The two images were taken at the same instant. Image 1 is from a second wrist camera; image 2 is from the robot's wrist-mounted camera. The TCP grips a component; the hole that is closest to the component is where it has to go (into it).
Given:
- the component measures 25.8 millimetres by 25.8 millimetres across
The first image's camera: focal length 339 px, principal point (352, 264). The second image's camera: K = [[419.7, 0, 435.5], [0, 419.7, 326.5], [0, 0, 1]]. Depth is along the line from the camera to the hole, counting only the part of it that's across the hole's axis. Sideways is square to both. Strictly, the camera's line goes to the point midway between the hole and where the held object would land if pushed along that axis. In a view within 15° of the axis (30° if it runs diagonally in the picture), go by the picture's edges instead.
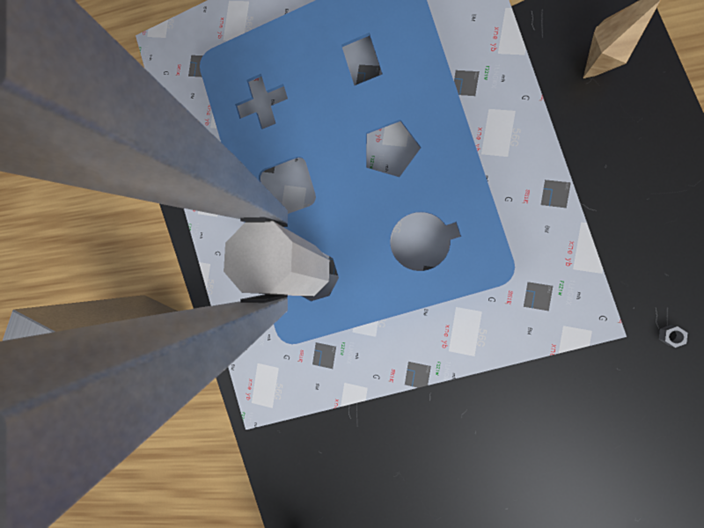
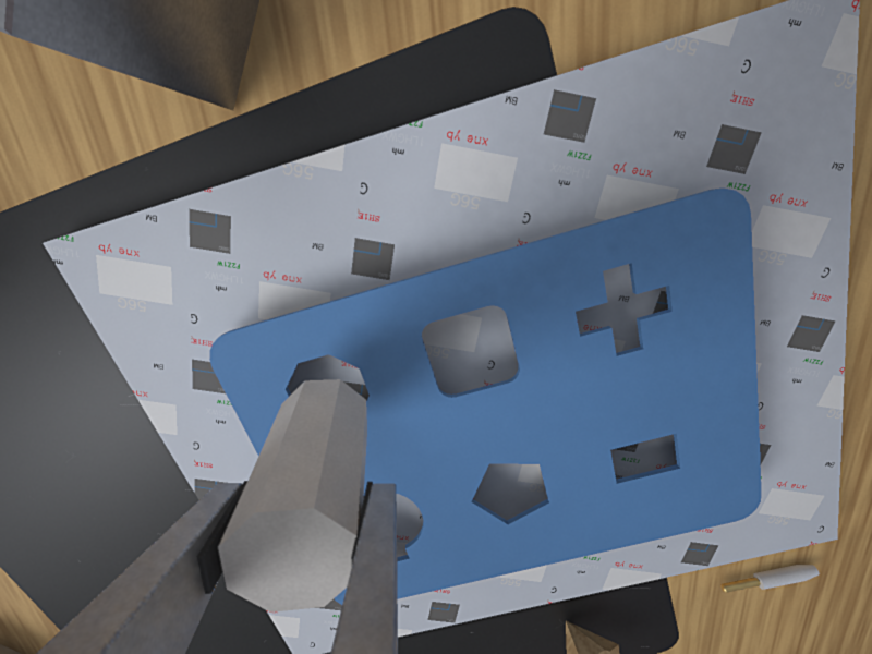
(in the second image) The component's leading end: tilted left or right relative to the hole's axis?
Left
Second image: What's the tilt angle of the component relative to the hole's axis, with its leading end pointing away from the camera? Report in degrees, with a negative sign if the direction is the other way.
3
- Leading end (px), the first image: (304, 270)
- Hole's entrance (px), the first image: (313, 275)
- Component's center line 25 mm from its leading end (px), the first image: (287, 265)
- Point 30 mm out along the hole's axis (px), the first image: (294, 277)
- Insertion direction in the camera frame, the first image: [0.17, 0.00, 0.98]
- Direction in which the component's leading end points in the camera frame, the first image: [0.18, 0.11, 0.98]
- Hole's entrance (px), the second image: (327, 393)
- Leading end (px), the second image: (325, 416)
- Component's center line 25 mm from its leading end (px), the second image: (313, 467)
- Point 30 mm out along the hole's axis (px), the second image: (303, 443)
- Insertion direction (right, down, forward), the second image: [-0.02, -0.34, 0.94]
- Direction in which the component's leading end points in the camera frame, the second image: [-0.12, -0.33, 0.94]
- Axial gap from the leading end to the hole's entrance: 15 mm
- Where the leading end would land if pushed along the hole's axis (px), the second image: (335, 393)
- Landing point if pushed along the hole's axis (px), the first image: (313, 270)
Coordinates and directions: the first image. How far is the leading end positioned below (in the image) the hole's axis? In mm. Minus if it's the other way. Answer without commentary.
-3
